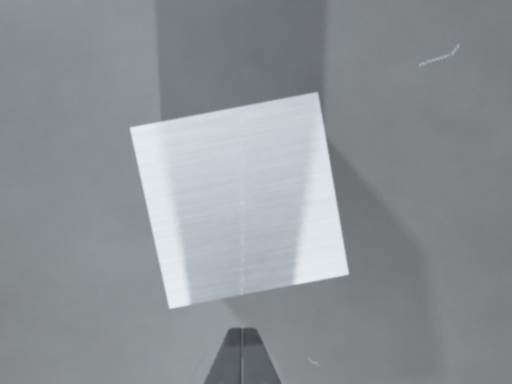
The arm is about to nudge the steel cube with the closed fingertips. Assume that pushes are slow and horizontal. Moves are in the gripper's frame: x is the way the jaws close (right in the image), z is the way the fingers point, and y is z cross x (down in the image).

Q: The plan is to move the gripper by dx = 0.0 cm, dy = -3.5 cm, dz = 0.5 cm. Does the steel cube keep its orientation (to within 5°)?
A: Yes.

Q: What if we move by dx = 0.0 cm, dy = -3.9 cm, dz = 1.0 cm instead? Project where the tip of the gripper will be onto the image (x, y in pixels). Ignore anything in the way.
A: (242, 222)

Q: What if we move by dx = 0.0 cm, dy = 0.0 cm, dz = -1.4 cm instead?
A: (242, 353)

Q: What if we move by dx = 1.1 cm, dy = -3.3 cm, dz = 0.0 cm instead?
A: (275, 246)
